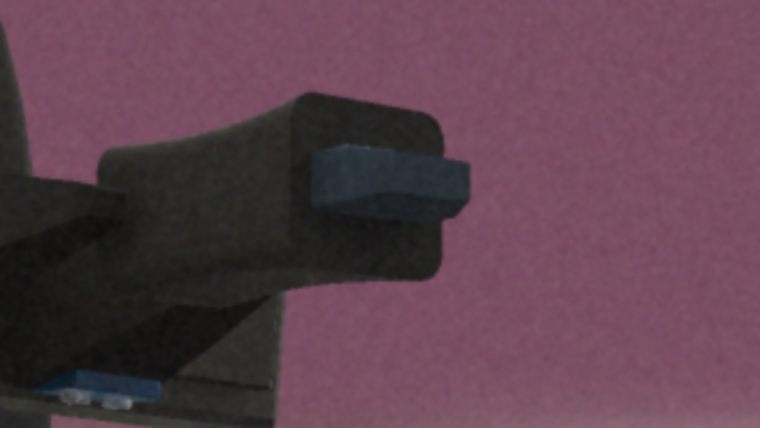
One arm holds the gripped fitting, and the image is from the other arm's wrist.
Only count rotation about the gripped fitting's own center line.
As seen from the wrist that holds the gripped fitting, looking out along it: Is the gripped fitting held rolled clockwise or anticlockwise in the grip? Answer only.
Clockwise
